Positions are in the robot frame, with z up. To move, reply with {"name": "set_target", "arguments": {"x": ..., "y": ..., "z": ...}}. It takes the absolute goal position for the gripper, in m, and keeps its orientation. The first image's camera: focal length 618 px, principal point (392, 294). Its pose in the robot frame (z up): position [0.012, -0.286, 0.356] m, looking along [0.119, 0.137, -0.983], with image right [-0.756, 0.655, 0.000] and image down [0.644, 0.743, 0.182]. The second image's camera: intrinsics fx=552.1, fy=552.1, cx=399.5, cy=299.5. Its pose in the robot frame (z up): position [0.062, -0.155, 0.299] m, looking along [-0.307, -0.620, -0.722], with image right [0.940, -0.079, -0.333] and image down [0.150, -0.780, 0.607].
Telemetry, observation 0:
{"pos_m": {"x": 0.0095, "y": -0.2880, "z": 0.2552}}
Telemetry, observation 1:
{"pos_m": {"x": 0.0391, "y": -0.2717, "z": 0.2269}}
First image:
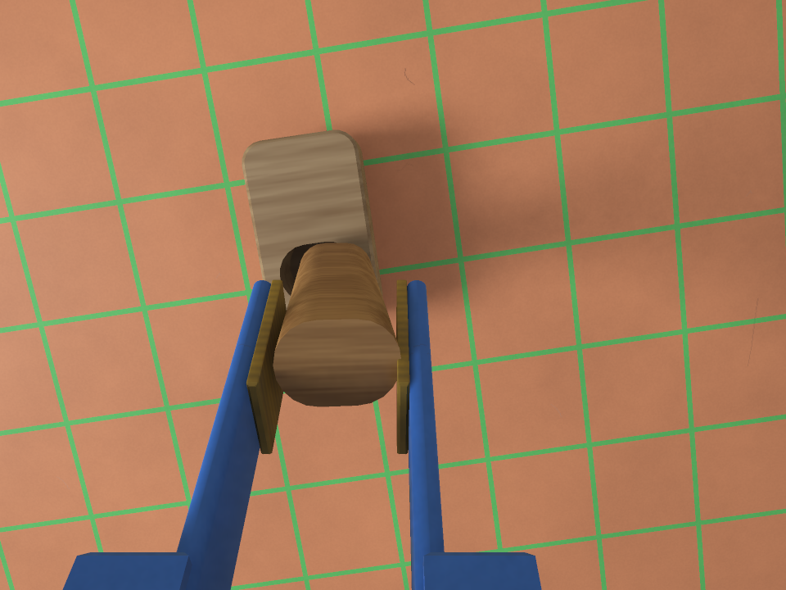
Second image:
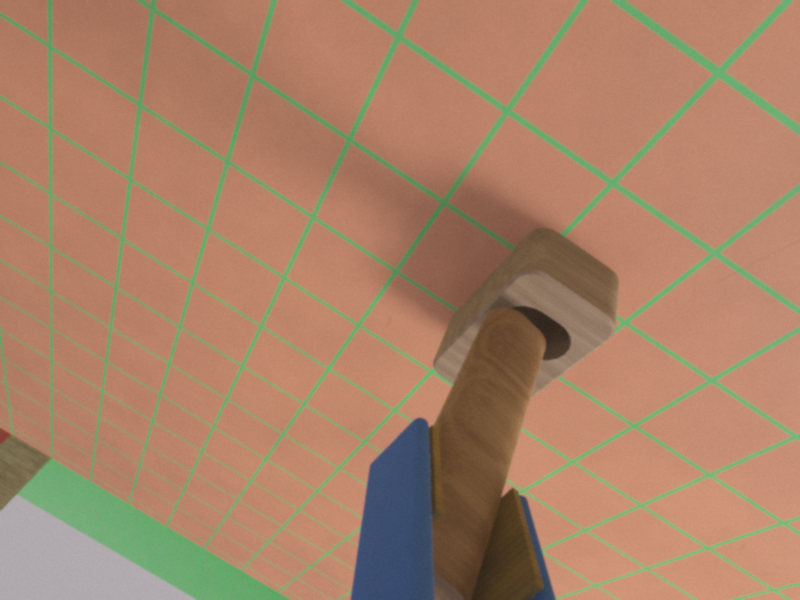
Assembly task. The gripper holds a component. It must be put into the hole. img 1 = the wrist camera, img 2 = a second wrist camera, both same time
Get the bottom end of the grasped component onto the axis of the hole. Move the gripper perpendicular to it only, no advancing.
{"name": "set_target", "arguments": {"x": 0.0447, "y": -0.2739, "z": 0.2269}}

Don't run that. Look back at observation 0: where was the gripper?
{"x": 0.0095, "y": -0.2880, "z": 0.2552}

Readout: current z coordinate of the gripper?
0.2269 m
